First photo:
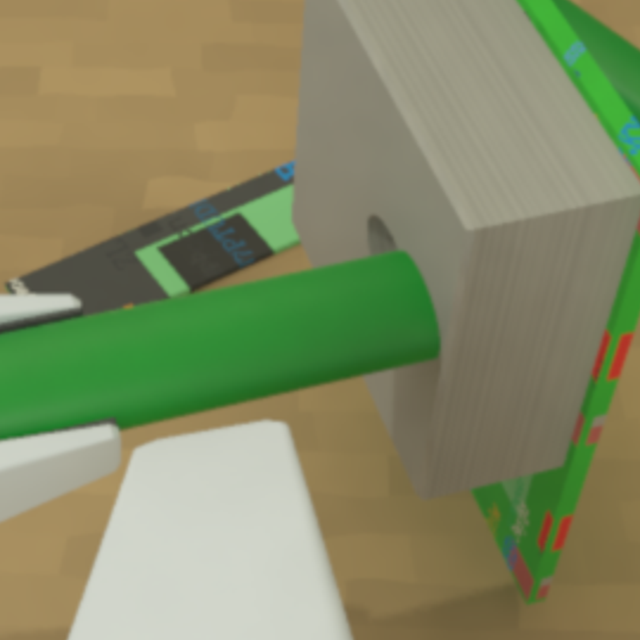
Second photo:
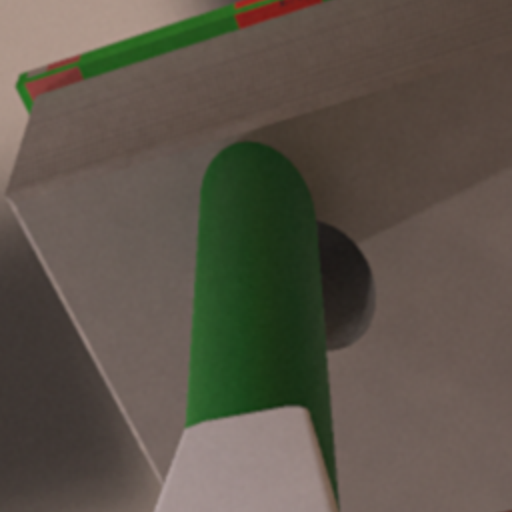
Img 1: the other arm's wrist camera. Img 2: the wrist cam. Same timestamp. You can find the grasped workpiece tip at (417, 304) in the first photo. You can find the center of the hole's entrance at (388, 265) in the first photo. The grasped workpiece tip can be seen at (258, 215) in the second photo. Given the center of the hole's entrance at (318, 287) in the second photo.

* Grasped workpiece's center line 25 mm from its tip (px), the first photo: (307, 328)
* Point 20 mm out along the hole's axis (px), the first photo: (303, 283)
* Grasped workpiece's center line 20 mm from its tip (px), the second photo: (259, 285)
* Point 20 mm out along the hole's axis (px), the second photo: (324, 360)
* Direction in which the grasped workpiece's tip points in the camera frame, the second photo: [-0.01, -0.63, 0.77]
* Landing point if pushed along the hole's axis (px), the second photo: (258, 215)
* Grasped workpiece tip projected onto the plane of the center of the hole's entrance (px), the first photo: (417, 303)

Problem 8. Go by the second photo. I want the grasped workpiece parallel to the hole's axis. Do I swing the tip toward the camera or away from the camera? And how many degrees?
0°

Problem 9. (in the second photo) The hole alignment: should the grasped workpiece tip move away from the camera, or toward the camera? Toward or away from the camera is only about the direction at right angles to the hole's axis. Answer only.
Away

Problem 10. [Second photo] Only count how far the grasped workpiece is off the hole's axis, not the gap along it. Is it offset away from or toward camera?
Toward

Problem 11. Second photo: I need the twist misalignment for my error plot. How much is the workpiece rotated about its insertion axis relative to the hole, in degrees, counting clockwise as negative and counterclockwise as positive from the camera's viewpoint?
-6°

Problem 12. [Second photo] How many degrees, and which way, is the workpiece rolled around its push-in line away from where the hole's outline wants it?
6° clockwise.

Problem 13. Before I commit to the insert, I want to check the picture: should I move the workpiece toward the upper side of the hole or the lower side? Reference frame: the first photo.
Move it toward the upper side in the picture.

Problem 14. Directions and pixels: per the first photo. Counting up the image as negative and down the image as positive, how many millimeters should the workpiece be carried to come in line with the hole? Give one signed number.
-9.5 mm
